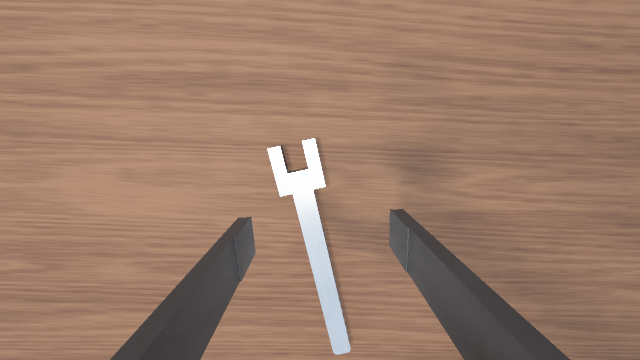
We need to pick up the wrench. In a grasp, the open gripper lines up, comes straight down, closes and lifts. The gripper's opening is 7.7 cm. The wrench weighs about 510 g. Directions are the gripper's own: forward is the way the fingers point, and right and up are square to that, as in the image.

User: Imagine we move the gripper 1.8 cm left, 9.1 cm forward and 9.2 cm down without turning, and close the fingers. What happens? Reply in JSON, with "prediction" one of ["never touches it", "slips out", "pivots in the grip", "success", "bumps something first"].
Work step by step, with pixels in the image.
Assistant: Open fingertips: (270, 276) and (343, 272)
Their height above the table: 0.6 cm
Way in: clear.
The fingers overlap it by 0.6 cm from their tips.
Width at the pads: 2.0 cm
Once gripped, the pads press on it head-on.
Weight: about 510 g
Center of mass: (317, 247), 3.0 cm horizontally from the middle of where it's gripped
The pads can hold that.
Answer: {"prediction": "success"}
